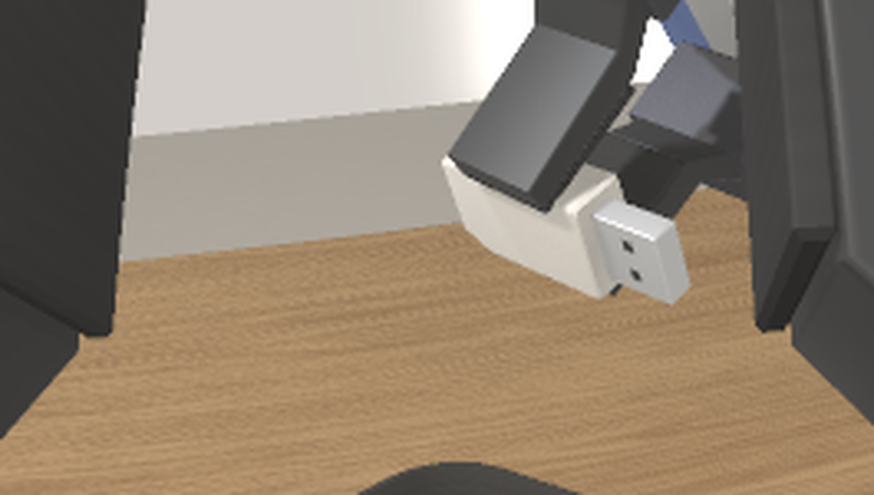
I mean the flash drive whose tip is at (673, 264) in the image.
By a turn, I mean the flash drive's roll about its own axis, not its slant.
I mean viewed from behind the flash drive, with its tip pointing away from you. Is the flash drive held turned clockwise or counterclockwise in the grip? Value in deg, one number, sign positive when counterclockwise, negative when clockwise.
20
